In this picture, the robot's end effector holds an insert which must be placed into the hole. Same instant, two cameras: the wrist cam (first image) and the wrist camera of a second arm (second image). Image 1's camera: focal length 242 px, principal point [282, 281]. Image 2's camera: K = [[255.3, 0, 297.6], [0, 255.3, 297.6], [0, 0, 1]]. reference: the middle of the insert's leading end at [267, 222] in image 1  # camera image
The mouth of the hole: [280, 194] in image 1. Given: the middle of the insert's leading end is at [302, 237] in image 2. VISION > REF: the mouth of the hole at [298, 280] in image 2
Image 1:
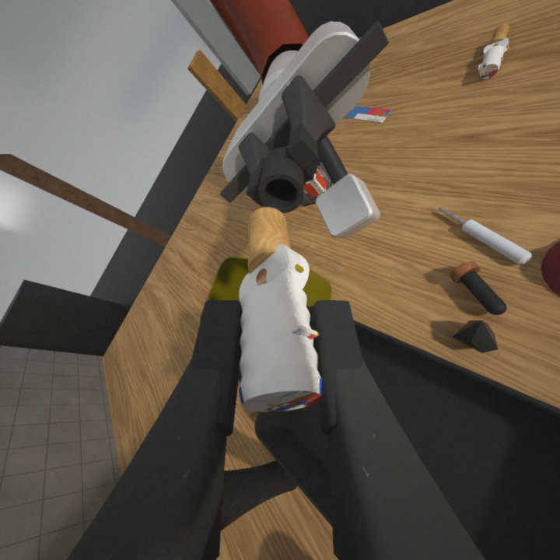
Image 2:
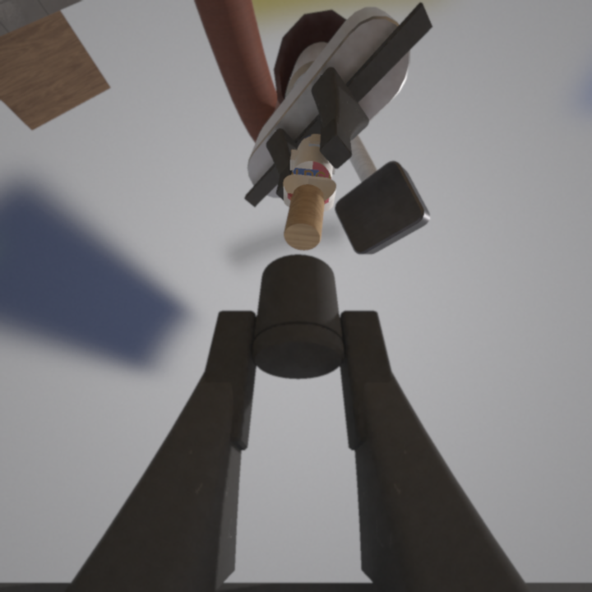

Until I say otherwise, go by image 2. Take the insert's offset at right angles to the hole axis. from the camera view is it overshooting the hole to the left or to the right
to the right

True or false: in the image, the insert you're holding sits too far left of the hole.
False

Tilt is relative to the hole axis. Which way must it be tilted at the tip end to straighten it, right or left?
right

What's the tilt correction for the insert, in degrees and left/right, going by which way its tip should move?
6.9° right

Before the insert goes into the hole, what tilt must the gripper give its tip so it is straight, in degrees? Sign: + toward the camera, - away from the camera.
+5.5°

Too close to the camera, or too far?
Too far.

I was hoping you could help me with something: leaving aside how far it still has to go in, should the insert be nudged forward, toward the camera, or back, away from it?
forward
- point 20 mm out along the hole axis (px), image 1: [277, 223]
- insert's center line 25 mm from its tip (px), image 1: [271, 276]
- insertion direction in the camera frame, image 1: [0.06, -0.79, 0.62]
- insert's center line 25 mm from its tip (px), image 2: [308, 195]
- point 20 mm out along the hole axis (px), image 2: [298, 235]
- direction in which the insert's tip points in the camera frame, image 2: [-0.12, 0.83, -0.54]
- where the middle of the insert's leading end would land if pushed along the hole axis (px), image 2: [302, 294]
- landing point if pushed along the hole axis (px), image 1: [273, 183]
